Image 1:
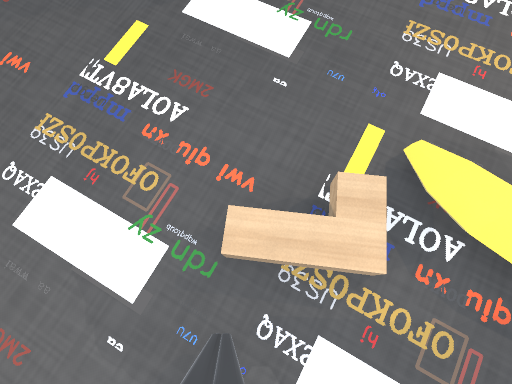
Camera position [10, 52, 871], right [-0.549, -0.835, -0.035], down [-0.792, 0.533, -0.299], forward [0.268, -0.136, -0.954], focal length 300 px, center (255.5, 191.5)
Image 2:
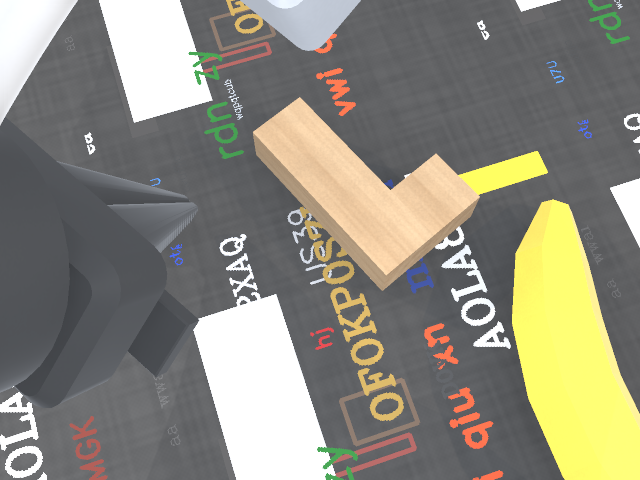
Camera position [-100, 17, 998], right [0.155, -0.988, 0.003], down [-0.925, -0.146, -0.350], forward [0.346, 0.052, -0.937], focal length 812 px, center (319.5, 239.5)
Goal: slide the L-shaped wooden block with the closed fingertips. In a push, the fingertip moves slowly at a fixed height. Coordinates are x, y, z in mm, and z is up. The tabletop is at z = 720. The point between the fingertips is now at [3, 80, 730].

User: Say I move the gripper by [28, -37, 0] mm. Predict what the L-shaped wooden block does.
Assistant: It slides, and turns clockwise by about 15° (seen from above).

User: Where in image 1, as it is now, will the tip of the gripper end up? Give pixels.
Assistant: [258, 236]

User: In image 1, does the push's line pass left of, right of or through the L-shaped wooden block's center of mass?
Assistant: Left of it

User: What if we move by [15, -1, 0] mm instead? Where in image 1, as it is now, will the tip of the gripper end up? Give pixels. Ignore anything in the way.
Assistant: [205, 305]

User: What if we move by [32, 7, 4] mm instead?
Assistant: [168, 283]
